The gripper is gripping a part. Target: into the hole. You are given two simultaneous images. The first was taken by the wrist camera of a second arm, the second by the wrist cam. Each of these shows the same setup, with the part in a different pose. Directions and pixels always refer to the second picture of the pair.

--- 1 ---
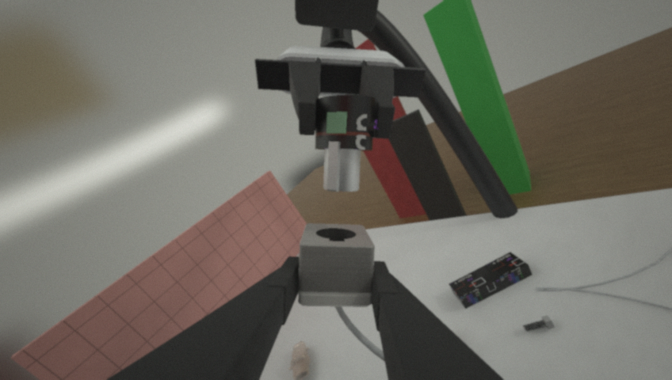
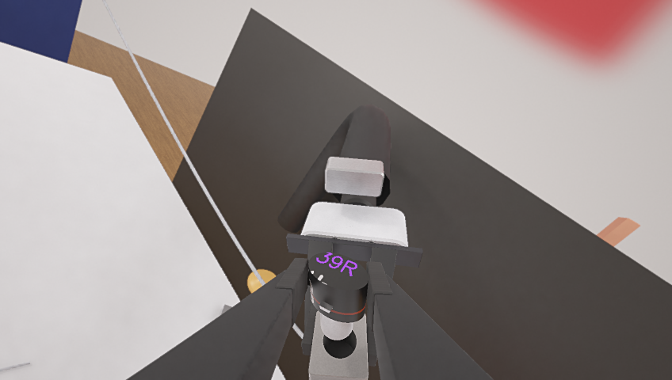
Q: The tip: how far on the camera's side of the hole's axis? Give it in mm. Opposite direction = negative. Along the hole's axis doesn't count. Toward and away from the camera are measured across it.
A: +3

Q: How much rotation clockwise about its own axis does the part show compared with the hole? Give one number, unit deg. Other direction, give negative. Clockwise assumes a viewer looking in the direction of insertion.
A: +25

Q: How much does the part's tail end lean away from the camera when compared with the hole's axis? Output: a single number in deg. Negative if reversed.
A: 0

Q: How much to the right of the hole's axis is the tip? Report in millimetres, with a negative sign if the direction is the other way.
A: -2
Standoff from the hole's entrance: 22 mm

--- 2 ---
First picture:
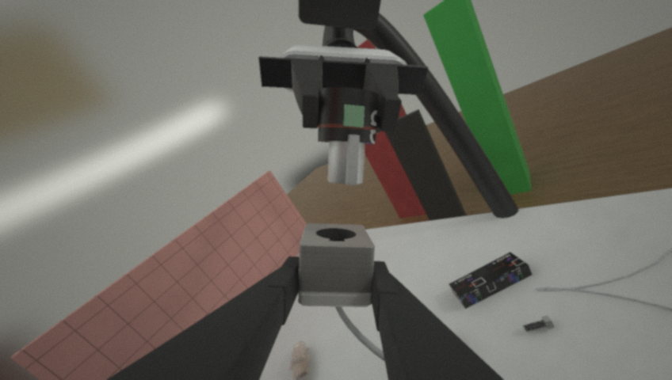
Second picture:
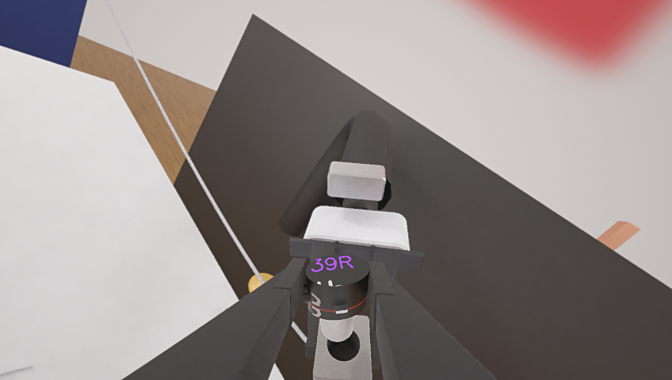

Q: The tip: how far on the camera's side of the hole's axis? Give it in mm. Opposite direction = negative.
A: +5

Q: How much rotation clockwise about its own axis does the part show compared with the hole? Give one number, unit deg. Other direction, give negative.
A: -12

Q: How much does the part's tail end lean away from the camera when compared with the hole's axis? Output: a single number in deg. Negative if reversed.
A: +1

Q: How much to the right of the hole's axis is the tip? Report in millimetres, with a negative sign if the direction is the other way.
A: -4
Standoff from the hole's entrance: 26 mm
